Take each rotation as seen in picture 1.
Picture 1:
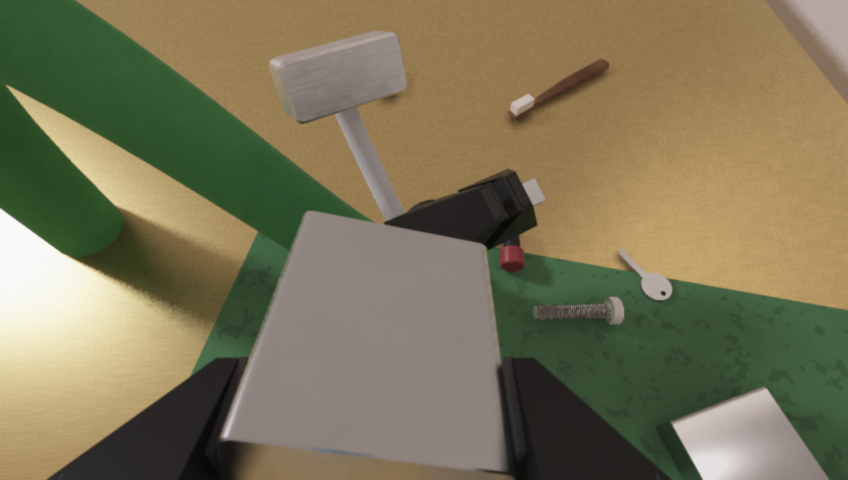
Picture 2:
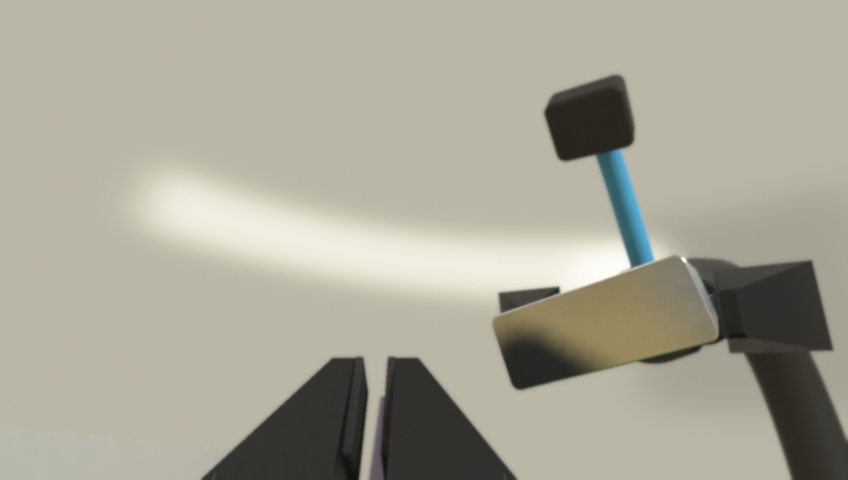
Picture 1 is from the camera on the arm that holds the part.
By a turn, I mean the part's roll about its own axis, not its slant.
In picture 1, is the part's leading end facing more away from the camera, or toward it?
away
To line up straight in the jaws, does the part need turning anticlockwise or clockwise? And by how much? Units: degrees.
13° anticlockwise
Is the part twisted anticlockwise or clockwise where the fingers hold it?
clockwise
